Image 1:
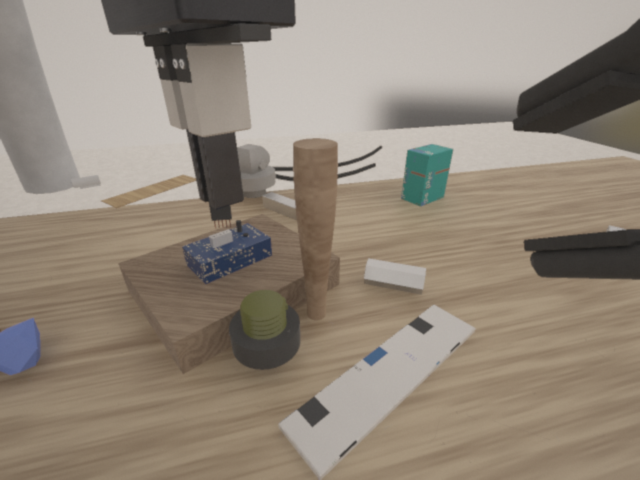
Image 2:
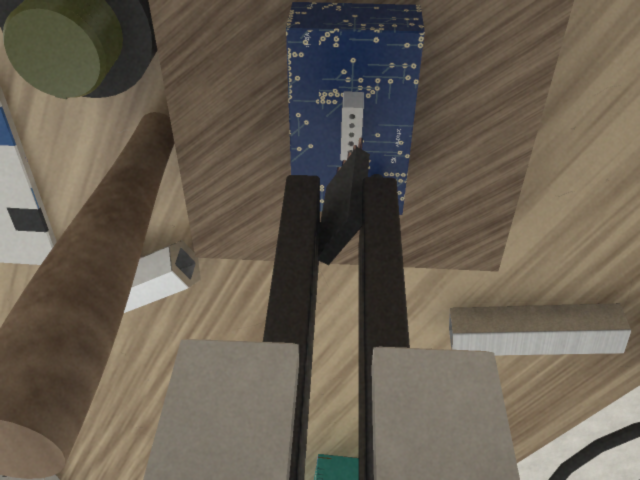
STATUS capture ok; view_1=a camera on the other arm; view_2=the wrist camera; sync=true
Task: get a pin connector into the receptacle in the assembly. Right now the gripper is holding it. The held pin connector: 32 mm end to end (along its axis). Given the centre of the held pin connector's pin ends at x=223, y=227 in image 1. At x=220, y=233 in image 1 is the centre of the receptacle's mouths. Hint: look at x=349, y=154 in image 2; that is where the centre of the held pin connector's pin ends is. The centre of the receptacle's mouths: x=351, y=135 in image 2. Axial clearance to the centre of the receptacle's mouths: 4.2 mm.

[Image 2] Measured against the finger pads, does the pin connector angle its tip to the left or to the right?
Right
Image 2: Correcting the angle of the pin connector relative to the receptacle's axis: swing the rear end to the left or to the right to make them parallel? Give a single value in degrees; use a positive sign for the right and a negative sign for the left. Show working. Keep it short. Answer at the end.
Tip at x=349, y=154
30 mm back along its center line: x=338, y=236
If it were straight, that would be at x=346, y=237
The difference has a component of 7.4 px to the left
At about 4.9 px/mm, that's 7.4 / 4.9 = 1.5 mm
Its rear end leans asin(1.5 / 30) = 3° that way, so its tip points to the right
Answer: 3
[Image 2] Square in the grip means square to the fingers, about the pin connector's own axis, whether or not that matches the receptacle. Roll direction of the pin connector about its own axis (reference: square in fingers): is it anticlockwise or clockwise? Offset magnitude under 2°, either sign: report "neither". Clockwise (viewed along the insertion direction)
Clockwise
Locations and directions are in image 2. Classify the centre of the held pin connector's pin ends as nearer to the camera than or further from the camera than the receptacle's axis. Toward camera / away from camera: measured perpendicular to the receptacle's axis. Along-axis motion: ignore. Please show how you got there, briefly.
Image 2: tip at x=349, y=154, receptacle at x=351, y=135
Image 1: tip at x=223, y=227, receptacle at x=220, y=233
Let g be the gap along the axis, d the offset away from image 2's camera, and s the offset to the right in image 2
s ≈ -0.2 mm
In image 2 it looks 4.5 mm out along the axis: 0.54 g + 0.84 d = 4.5
In image 1 it looks 4.2 mm out along the axis: 0.89 g + 0.18 d + 0.42 s = 4.2
Solving: g = 4.3 mm, d = 2.6 mm
Answer: Further
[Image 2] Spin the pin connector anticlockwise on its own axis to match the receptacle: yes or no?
Yes
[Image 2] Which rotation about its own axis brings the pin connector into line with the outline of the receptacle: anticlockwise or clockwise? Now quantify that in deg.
29° anticlockwise
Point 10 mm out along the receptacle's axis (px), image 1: x=218, y=221
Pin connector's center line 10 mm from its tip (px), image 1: x=221, y=214
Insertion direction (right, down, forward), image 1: [0.00, 0.86, 0.51]
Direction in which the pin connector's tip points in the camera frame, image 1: [-0.03, 0.84, 0.54]
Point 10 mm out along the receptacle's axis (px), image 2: x=350, y=158
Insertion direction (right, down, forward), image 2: [0.07, -0.66, 0.74]
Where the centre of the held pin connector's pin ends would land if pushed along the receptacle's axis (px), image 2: x=350, y=144
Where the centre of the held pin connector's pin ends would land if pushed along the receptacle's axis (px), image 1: x=224, y=232
